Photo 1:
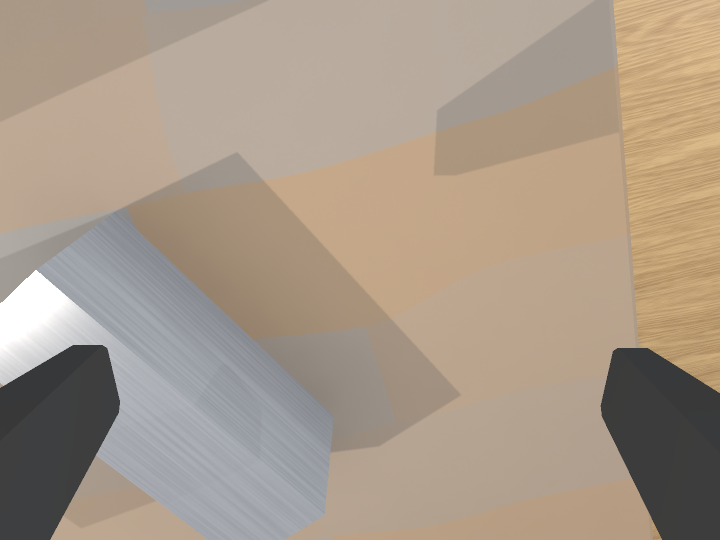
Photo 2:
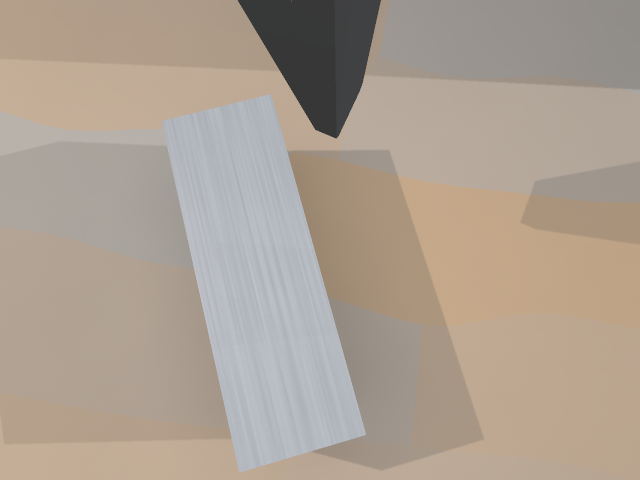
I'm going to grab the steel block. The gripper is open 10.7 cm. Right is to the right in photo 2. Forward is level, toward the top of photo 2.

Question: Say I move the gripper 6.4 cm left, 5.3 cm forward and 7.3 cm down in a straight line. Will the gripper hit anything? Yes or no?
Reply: Yes
